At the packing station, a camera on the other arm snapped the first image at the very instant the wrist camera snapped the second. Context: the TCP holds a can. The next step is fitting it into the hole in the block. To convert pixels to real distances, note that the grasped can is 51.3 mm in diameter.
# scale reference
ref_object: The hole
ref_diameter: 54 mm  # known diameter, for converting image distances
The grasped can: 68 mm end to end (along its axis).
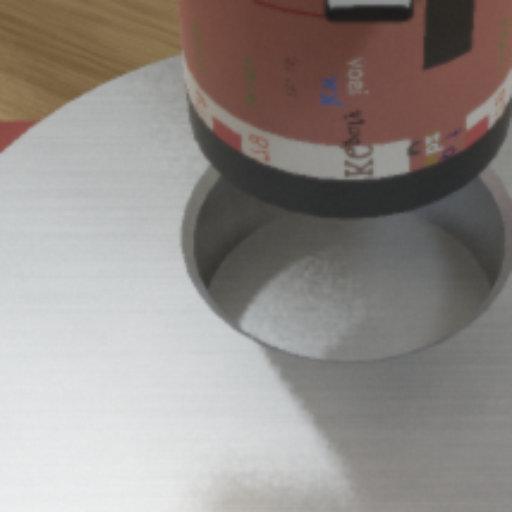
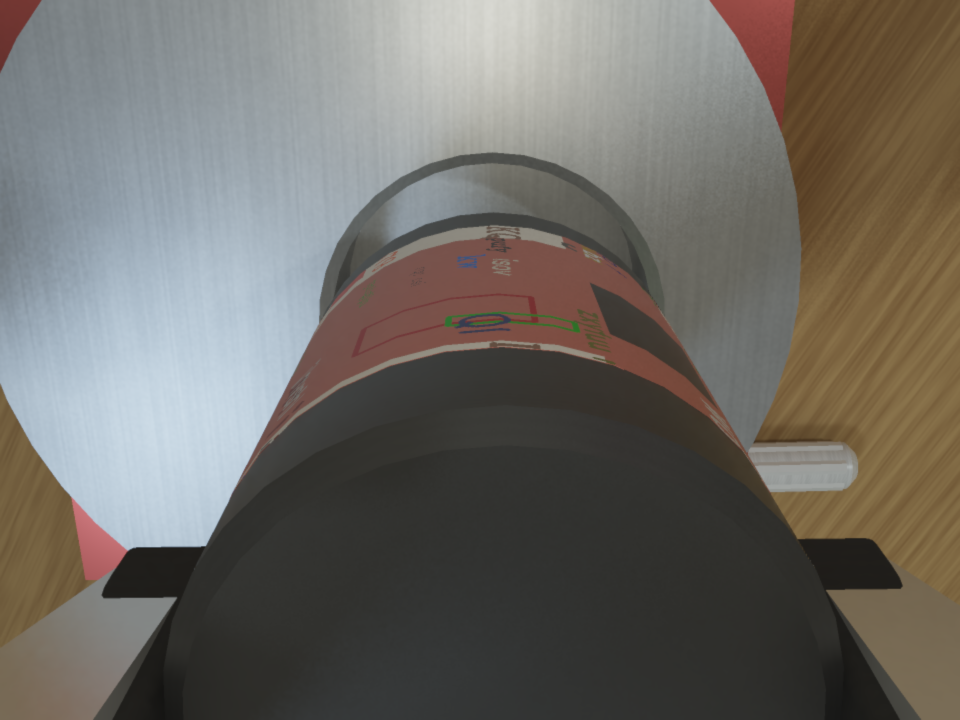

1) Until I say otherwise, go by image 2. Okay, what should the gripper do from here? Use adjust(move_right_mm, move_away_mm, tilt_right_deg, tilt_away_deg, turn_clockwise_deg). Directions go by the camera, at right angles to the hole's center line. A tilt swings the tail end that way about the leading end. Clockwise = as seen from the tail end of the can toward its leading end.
adjust(0.0, -0.2, 0, 0, 0)
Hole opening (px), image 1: x=349, y=225
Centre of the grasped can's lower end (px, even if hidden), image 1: x=350, y=108
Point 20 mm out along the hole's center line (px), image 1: x=349, y=142
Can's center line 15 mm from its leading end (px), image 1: x=350, y=36
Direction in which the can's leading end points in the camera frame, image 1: [-0.01, 0.77, 0.64]
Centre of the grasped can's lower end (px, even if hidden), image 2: x=492, y=390
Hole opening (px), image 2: x=491, y=327
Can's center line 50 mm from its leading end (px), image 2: x=499, y=593
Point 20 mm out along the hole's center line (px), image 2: x=492, y=369
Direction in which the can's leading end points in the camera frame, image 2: [0.00, -0.35, 0.94]
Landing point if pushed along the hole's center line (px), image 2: x=491, y=328
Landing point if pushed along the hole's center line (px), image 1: x=350, y=225
